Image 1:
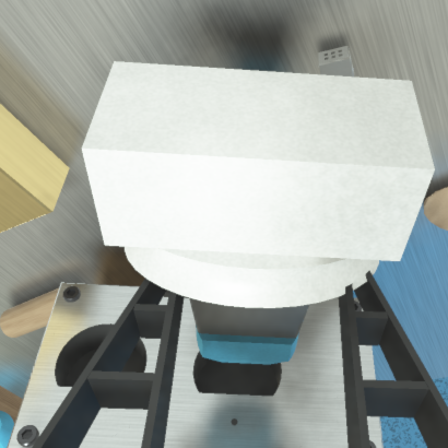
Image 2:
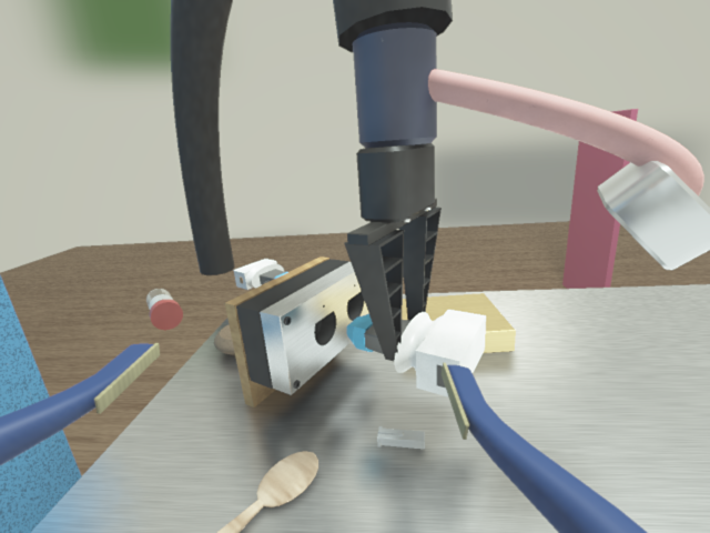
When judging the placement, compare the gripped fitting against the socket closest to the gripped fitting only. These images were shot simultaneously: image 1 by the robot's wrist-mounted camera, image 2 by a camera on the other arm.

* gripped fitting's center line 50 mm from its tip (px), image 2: x=417, y=341
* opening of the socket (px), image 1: x=237, y=369
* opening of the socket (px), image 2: x=325, y=326
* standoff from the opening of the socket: 26.2 mm

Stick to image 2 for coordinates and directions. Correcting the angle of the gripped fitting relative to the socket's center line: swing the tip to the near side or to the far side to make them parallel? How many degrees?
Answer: 0°

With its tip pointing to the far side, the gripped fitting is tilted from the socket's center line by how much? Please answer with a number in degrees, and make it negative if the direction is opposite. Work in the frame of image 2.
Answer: 0

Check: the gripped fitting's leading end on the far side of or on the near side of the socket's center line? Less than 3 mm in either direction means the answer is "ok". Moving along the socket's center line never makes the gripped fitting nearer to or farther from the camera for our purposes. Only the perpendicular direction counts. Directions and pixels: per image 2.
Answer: near side

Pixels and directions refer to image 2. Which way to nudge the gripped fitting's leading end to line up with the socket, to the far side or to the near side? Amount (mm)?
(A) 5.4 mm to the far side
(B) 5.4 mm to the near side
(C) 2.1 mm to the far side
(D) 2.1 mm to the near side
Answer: A
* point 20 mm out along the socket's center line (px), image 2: x=347, y=332

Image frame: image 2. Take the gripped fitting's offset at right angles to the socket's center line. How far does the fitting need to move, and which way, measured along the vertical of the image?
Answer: 4.1 mm toward the bottom
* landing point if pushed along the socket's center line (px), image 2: x=323, y=320
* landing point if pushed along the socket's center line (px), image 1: x=243, y=388
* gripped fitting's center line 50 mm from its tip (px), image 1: x=253, y=238
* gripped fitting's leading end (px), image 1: x=246, y=348
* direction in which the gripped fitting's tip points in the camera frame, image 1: [-0.06, 0.68, 0.73]
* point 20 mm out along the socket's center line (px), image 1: x=239, y=338
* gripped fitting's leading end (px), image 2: x=352, y=327
